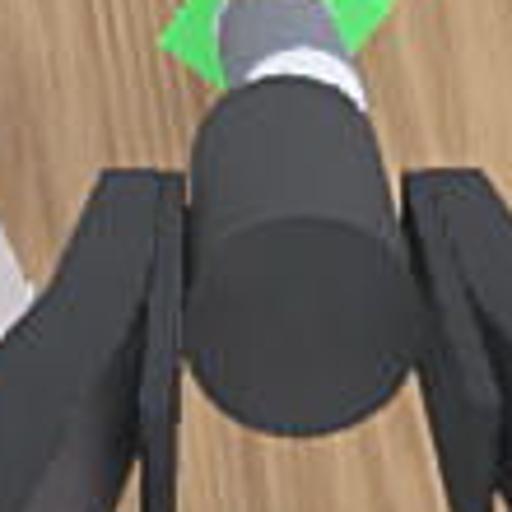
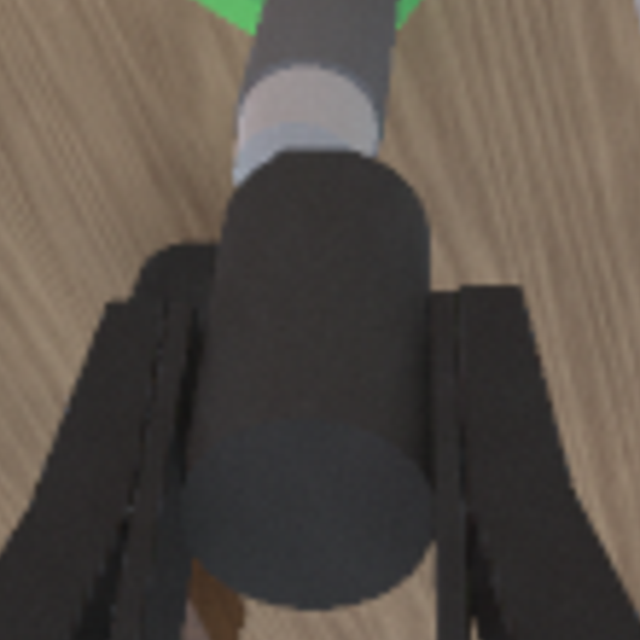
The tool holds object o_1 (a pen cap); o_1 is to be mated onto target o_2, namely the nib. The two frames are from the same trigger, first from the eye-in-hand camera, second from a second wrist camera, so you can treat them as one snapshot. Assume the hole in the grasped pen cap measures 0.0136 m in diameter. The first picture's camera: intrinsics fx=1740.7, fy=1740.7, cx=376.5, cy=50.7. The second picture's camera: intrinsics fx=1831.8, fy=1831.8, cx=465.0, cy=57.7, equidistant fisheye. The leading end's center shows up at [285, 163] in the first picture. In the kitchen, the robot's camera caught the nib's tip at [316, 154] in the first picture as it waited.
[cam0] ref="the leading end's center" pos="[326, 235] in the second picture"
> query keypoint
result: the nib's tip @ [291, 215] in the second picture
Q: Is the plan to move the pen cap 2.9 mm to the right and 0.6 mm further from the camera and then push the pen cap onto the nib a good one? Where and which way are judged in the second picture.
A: Not yet. That move goes the wrong way. Swing the pen cap's rear end 3° to the left, pivoting on its leading end. Shift the pen cap 2.9 mm to the left and 0.6 mm further from the camera. Then slide it straight on.
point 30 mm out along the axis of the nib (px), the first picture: [360, 281]
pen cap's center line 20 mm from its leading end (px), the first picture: [294, 251]
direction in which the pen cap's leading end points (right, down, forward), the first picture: [-0.09, -0.27, 0.96]
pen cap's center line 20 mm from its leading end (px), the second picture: [315, 389]
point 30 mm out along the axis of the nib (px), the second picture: [247, 460]
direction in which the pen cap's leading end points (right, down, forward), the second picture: [-0.03, -0.45, 0.89]
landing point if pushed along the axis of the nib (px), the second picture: [329, 215]
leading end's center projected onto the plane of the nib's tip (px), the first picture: [282, 153]
